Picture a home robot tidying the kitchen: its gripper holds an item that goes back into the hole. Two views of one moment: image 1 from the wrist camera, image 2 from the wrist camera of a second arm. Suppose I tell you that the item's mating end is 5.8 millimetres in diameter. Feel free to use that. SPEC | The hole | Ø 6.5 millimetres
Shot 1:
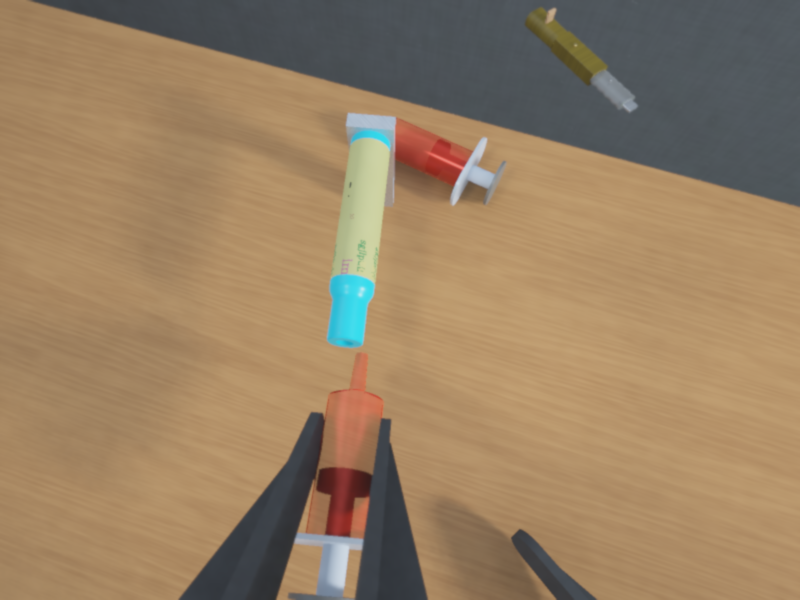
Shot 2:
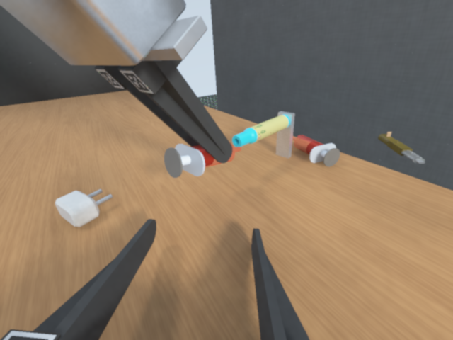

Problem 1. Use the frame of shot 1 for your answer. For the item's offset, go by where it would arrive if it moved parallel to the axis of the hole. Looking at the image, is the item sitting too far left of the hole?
No
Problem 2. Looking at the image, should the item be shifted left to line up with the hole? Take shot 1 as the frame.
Yes
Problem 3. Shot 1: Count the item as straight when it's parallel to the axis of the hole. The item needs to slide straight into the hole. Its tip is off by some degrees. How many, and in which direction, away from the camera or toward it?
10 degrees, away from the camera.
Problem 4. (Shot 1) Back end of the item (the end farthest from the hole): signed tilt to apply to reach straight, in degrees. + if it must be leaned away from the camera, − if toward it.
10°
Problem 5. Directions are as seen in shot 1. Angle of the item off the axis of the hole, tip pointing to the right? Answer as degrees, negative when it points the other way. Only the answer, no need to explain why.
+1
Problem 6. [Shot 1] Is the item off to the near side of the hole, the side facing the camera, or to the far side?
far
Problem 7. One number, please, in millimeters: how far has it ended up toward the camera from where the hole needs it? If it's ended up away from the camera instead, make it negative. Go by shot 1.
-5 mm
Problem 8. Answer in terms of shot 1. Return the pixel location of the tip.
[362, 354]
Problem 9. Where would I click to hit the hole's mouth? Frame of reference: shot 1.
[344, 342]
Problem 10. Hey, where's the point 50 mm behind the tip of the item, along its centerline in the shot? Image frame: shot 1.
[343, 495]
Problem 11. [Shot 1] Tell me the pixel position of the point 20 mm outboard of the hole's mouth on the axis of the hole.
[337, 397]
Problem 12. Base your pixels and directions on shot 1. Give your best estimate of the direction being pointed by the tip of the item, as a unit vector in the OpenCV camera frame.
[0.08, -0.85, 0.52]
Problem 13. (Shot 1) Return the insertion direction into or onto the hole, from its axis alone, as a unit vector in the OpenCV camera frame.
[0.08, -0.93, 0.36]
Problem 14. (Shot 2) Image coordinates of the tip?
[239, 148]
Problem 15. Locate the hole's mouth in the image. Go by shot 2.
[236, 141]
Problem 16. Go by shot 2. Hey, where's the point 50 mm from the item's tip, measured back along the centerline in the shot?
[201, 156]
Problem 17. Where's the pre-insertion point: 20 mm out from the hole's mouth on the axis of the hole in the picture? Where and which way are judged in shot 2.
[222, 147]
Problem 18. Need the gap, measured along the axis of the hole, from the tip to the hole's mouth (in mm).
3 mm
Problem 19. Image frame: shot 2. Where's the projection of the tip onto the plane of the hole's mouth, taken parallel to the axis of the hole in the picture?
[241, 147]
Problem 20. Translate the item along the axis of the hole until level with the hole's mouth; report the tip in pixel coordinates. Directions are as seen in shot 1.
[362, 348]
